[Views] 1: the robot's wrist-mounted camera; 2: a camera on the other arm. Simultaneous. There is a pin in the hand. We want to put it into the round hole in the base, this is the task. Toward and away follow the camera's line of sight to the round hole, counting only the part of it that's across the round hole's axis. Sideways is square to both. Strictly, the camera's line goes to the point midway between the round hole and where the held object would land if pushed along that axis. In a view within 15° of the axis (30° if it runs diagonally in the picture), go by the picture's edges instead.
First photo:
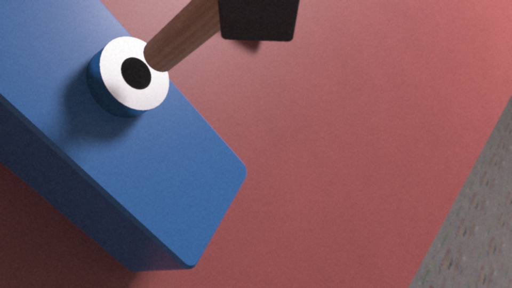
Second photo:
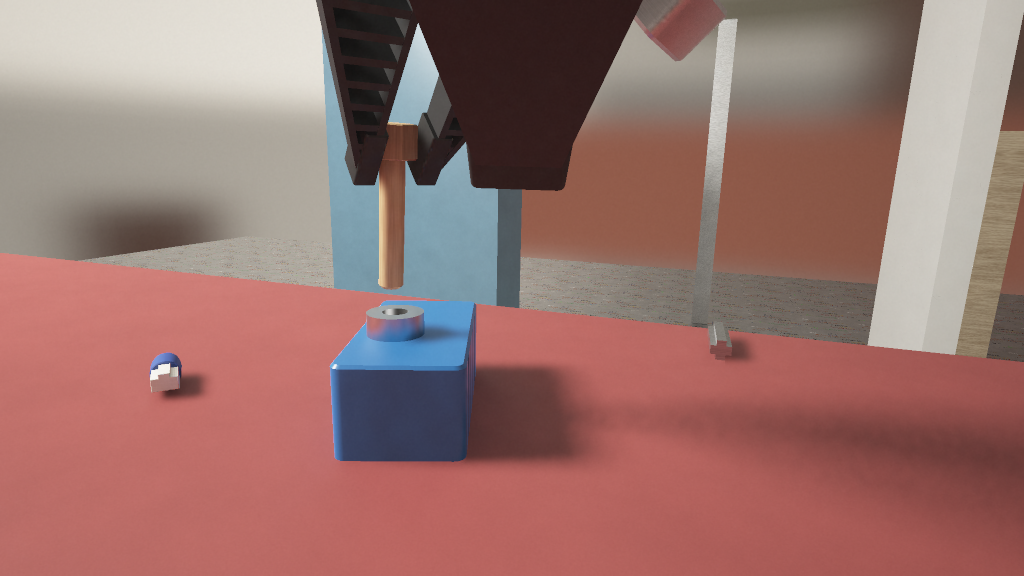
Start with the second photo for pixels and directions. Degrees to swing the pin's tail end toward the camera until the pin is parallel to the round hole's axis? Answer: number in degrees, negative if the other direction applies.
-5
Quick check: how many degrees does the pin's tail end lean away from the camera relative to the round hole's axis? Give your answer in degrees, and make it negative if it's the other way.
-5
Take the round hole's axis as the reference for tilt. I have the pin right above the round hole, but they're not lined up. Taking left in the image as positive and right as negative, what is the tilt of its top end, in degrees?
-2°
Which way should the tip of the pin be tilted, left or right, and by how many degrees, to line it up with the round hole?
Right, 2 degrees
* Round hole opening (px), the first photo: x=136, y=73
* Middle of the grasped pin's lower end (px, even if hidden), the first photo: x=156, y=58
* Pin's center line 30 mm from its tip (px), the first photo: x=207, y=13
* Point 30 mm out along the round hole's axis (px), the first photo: x=190, y=38
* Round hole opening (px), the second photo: x=395, y=311
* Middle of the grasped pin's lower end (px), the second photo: x=391, y=286
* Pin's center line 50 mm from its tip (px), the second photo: x=392, y=172
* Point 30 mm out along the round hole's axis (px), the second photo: x=393, y=245
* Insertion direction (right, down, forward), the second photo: [-0.02, 0.98, 0.22]
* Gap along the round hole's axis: 11.4 mm
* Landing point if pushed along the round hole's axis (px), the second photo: x=391, y=311
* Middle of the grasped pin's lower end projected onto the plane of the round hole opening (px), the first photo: x=138, y=70
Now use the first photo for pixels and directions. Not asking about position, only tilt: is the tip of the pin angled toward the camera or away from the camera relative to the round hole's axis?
Away
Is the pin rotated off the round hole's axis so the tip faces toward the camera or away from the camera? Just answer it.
Away
